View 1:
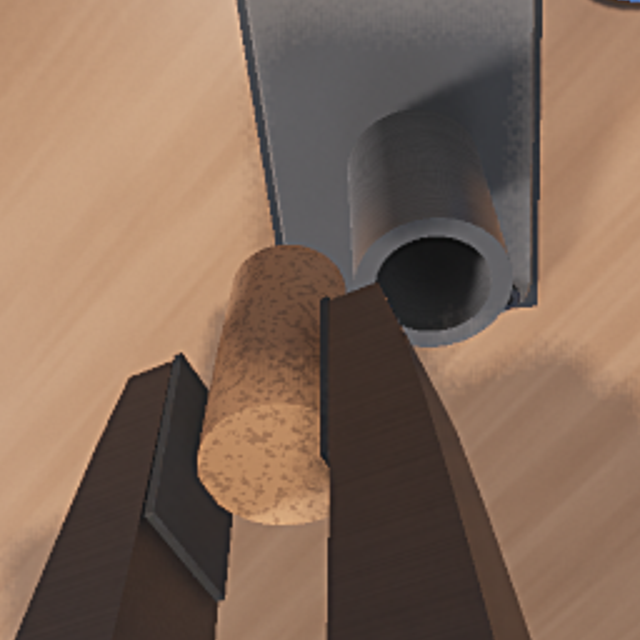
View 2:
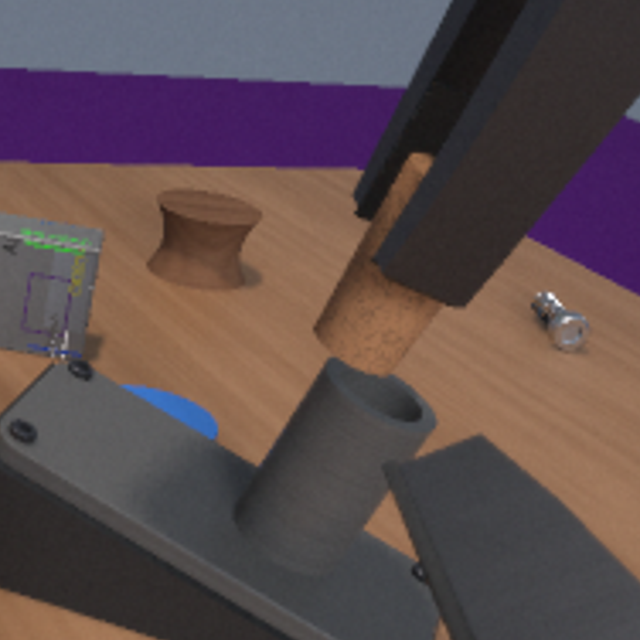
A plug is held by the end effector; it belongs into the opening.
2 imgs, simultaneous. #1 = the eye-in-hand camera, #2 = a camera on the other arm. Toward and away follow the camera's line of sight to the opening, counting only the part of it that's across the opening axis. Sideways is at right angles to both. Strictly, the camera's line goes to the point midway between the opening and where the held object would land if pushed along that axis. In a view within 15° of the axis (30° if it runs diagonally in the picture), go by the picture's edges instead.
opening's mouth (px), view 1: (433, 285)
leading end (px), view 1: (288, 292)
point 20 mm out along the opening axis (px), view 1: (447, 368)
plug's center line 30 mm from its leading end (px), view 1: (282, 443)
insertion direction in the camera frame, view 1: [0.01, -0.56, 0.83]
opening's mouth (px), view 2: (381, 393)
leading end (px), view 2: (353, 348)
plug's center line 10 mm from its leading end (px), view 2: (383, 302)
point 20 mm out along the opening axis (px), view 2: (438, 308)
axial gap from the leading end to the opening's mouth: 12.6 mm
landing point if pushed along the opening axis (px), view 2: (317, 404)
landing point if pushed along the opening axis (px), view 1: (290, 243)
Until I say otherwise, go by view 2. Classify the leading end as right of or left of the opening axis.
left
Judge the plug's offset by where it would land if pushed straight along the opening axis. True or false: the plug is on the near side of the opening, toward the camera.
True
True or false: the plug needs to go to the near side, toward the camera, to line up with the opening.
False
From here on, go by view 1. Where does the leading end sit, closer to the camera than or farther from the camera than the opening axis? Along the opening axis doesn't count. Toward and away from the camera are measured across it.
closer
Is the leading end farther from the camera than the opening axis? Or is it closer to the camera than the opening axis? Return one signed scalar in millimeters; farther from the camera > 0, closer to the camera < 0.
-9.6
